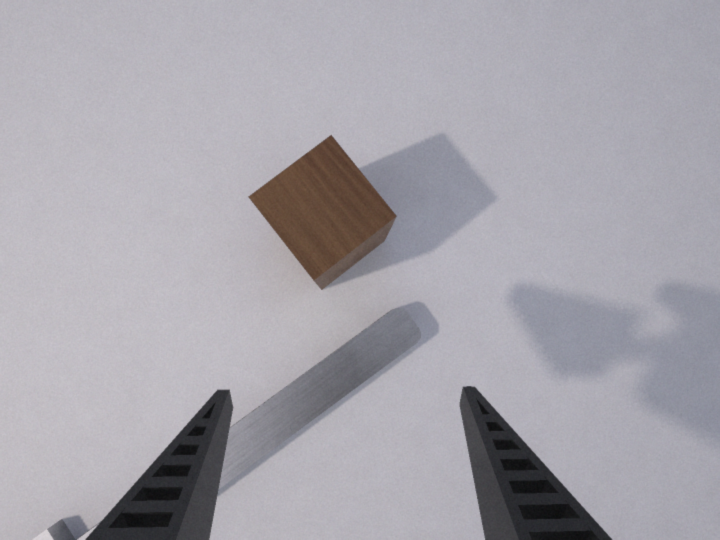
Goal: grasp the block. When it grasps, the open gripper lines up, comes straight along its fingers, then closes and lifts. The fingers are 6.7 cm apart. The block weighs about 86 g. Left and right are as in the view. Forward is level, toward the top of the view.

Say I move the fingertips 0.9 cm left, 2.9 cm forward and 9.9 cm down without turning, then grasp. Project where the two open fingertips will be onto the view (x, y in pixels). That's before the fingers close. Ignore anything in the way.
(262, 307) and (395, 306)

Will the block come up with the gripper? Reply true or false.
false
